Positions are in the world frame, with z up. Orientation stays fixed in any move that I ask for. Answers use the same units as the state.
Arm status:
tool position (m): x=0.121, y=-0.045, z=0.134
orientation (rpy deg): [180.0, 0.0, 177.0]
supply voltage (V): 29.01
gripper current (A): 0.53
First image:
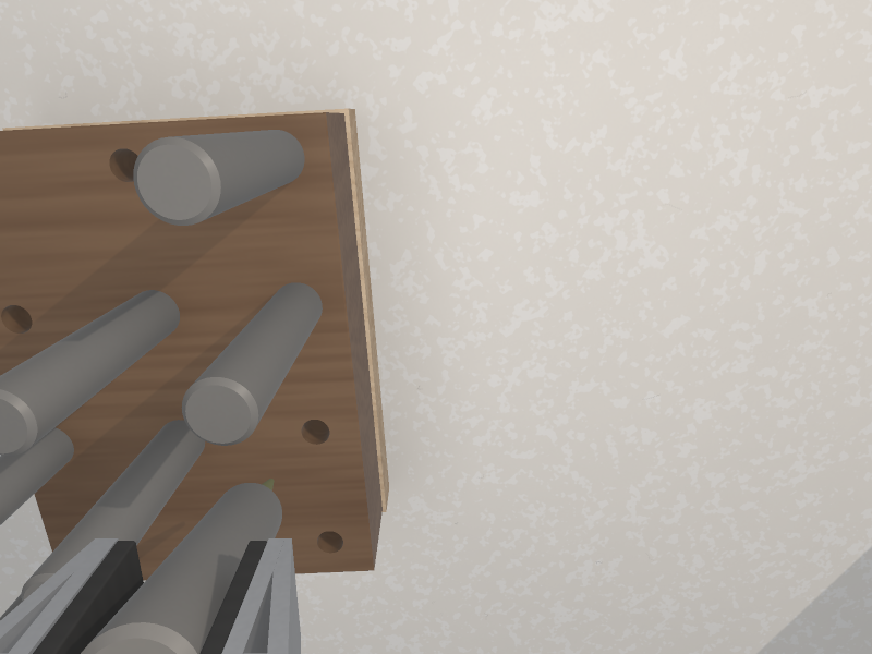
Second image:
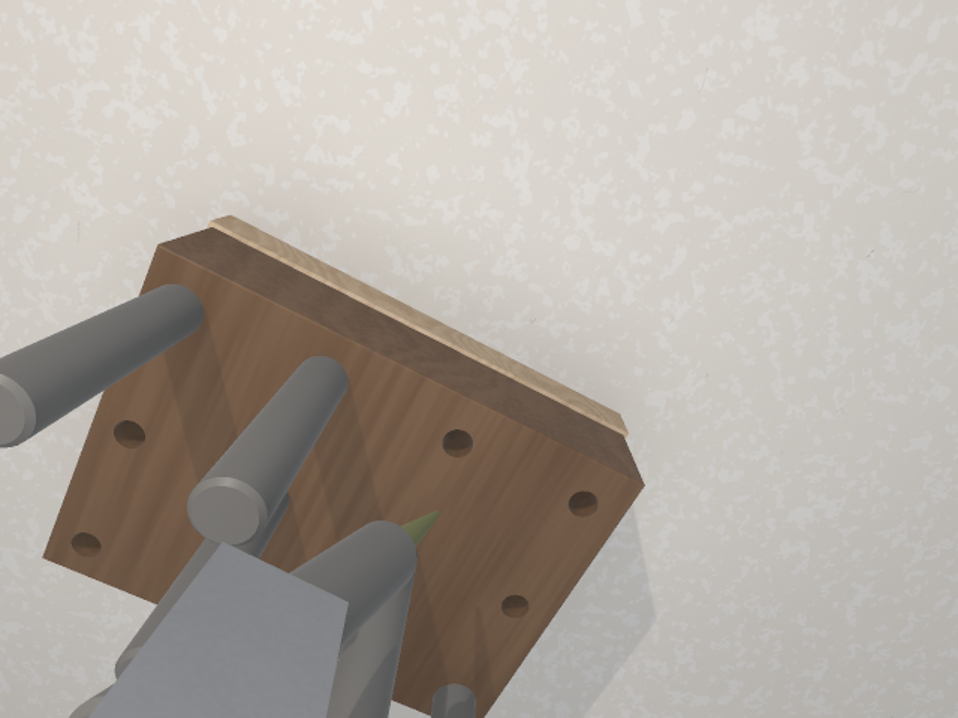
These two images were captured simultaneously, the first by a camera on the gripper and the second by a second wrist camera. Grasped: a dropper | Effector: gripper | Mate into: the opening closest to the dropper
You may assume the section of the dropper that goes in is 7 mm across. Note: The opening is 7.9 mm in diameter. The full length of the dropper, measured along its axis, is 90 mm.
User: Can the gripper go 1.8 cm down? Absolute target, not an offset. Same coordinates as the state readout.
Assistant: x=0.121, y=-0.045, z=0.116
